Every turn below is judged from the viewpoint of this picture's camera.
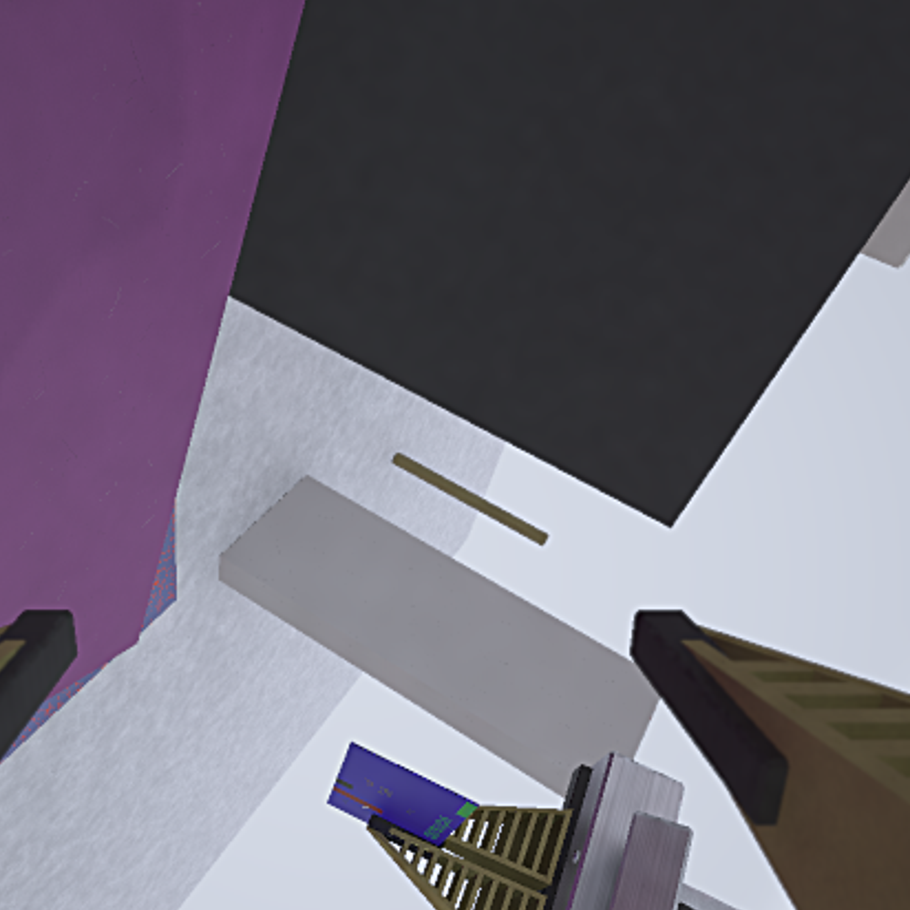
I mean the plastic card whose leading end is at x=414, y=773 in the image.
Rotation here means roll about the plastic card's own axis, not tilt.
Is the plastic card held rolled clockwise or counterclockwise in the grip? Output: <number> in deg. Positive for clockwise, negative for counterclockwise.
0
